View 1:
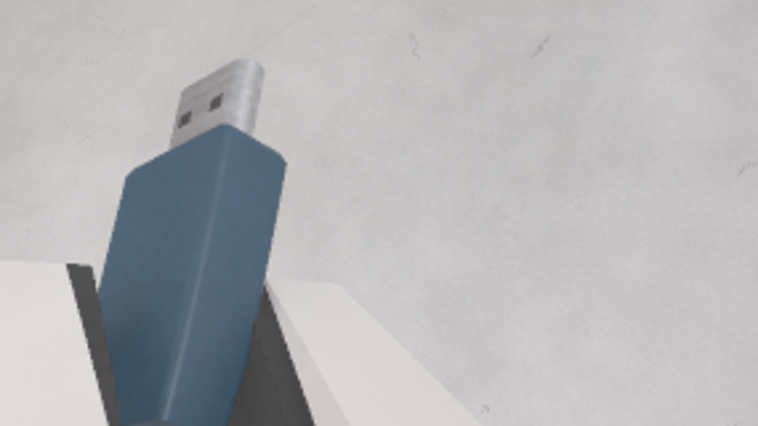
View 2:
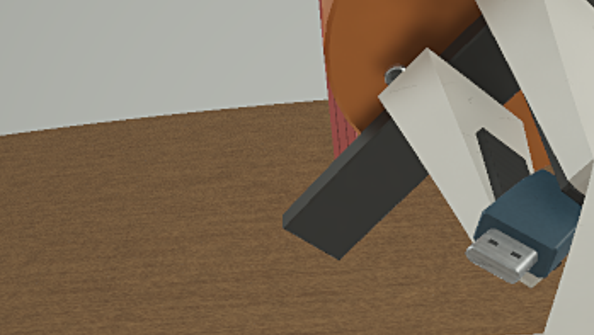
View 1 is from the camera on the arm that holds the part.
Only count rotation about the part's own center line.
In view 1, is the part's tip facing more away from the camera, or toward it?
Away
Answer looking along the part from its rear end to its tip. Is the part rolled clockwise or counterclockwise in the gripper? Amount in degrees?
Clockwise, 24 deg
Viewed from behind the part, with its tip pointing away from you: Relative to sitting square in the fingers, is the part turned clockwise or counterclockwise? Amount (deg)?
Clockwise, 24 deg
